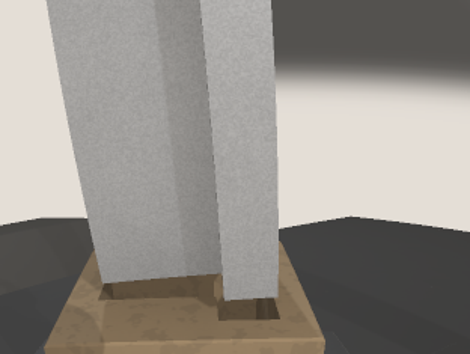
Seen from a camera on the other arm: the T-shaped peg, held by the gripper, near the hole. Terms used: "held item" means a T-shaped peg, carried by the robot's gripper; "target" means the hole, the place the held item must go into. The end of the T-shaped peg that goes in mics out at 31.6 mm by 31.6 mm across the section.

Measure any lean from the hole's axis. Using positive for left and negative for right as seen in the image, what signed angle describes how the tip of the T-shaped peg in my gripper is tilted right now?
-4°
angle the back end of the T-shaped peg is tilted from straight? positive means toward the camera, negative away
+6°
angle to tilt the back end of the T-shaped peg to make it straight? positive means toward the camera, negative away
-6°
